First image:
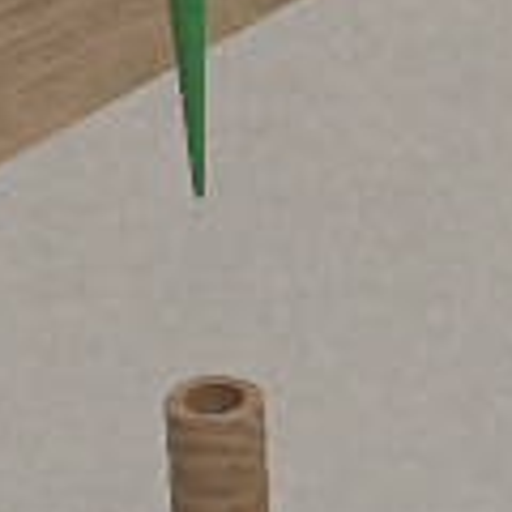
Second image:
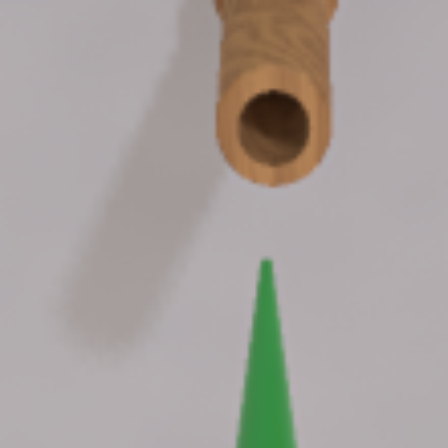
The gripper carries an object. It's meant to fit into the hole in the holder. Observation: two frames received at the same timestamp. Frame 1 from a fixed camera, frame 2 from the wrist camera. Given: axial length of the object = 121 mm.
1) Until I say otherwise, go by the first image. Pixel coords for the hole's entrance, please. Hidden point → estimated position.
(214, 398)
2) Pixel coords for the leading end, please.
(199, 196)
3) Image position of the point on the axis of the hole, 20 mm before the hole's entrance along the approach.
(207, 277)
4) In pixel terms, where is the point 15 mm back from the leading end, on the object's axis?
(193, 98)
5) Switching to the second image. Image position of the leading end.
(266, 263)
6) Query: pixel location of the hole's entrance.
(273, 129)
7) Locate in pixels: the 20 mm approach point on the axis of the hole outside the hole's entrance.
(272, 205)
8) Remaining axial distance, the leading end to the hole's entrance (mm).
32.6 mm
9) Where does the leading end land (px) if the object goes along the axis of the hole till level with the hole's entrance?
(268, 134)
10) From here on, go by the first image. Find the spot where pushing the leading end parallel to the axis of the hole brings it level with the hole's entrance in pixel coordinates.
(210, 396)
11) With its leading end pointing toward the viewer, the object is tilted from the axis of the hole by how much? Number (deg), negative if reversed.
-1
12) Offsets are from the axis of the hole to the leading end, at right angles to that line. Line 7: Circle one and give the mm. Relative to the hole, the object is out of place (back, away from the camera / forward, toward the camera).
Back, away from the camera, 0.8 mm
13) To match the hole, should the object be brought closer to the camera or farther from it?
Closer
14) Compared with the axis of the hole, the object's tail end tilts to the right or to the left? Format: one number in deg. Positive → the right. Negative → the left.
0
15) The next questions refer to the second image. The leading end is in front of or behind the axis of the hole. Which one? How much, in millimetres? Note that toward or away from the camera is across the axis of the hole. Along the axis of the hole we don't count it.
0.6 mm behind
